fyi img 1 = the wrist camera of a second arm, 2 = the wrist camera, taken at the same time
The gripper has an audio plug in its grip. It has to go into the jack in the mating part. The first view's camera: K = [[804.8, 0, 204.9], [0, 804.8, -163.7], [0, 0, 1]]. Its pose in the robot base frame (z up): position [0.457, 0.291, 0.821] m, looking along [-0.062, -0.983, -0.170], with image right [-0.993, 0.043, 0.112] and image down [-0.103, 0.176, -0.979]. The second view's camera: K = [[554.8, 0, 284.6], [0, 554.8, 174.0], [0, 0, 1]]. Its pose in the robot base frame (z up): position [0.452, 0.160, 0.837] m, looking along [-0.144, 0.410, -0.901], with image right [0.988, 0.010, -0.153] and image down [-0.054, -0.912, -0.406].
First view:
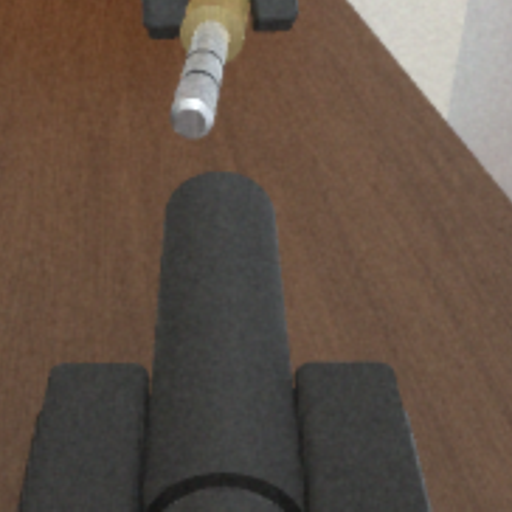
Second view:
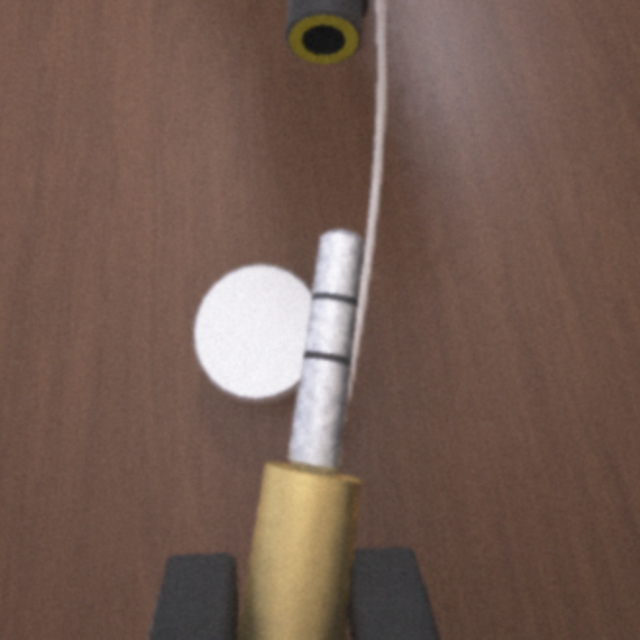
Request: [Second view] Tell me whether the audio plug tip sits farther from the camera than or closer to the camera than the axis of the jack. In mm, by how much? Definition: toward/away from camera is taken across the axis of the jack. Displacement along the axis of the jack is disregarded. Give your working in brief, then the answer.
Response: The second view: tip at [343, 235], jack at [323, 40]
The first view: tip at [190, 122], jack at [219, 215]
Let g be the gap along the axis, d the offset away from the second view's camera, and s the offset to the right in the second view
s ≈ 3.7 mm
In the second view it looks 26.7 mm out along the axis: 0.73 g + 0.68 d - 0.02 s = 26.7
In the first view it looks 12.2 mm out along the axis: 0.65 g - 0.76 d + 0.03 s = 12.2
Solving: g = 28.7 mm, d = 8.6 mm
Answer: 8.6 mm farther

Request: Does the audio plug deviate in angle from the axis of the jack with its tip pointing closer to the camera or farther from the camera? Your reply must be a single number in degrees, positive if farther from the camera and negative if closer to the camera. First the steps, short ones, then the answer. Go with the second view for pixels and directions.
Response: If it were straight, the audio plug would be seen about 67° from end-on
It's seen about 72° from end-on
Its back end leans 72 - 67 = 5° farther from the camera, so its tip points closer to the camera
Answer: -5

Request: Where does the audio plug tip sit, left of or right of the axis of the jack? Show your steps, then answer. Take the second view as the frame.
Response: Tip at [343, 235], jack at [323, 40]
Gap along the axis ≈ 28.6 mm
Pushed straight in, it lands at [345, 77]
Its miss has a component of 23.3 px right
Scale that way ≈ 6.26 px/mm
Offset = 23.3 / 6.26 = 3.7 mm
Answer: Right

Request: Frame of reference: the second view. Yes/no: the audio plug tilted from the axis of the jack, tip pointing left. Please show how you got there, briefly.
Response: Tip at [343, 235]
30 mm back along its center line: [312, 471]
If it were straight, that would be at [339, 475]
The difference has a component of 26.9 px left
At about 8.54 px/mm, that's 26.9 / 8.54 = 3.1 mm
Its back end leans asin(3.1 / 30) = 6° that way, so its tip points right
Answer: No
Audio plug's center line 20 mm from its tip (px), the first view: [205, 60]
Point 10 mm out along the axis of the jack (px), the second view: [321, 92]
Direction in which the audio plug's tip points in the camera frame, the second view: [0.16, -0.90, 0.40]
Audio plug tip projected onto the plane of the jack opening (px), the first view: [183, 281]
